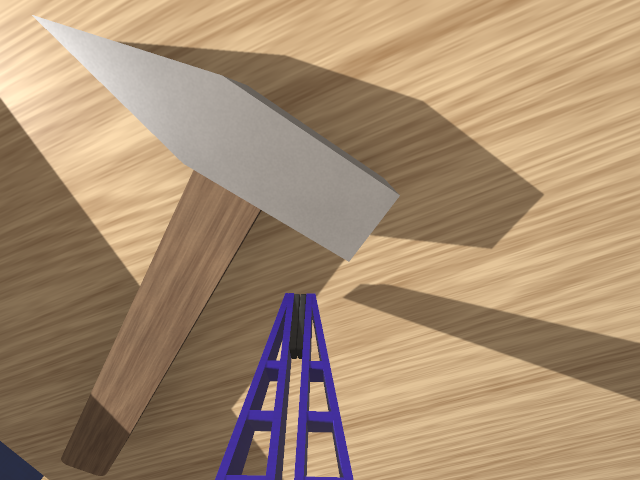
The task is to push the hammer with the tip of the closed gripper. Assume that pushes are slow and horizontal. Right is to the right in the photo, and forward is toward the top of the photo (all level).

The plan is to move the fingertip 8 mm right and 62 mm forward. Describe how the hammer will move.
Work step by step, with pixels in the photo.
The push goes from (300, 299) to (319, 143).
In the photo, it goes mostly up.
The center of mass is at (249, 178).
The push's line passes right of the center of mass.
Pushing up, right of the center of mass, turns it counterclockwise.
Answer: It slides, and turns counterclockwise by about 30° (seen from above).
